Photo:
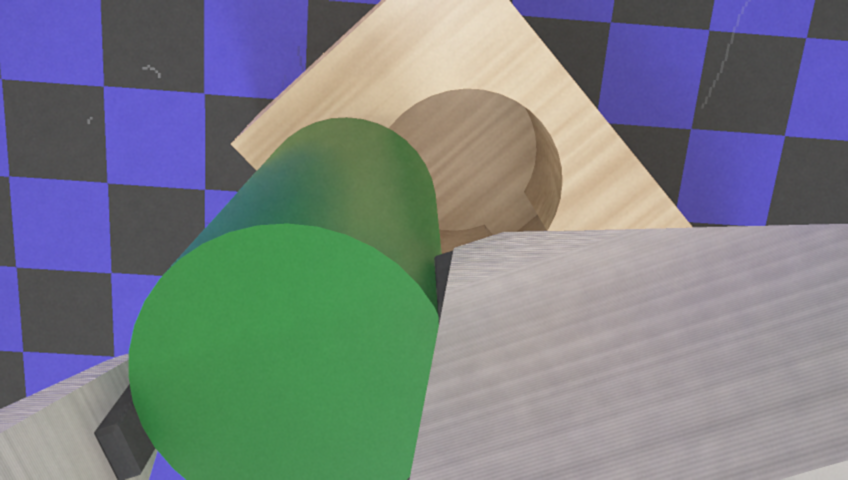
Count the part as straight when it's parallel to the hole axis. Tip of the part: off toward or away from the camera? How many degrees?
Away, 2°

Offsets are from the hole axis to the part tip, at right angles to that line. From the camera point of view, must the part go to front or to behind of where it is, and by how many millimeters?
To front, 1.8 mm

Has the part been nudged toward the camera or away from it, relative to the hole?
Away from it

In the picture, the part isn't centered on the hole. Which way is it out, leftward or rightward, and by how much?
Leftward, 20.6 mm

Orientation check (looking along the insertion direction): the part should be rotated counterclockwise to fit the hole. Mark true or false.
True

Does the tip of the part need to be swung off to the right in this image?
No.
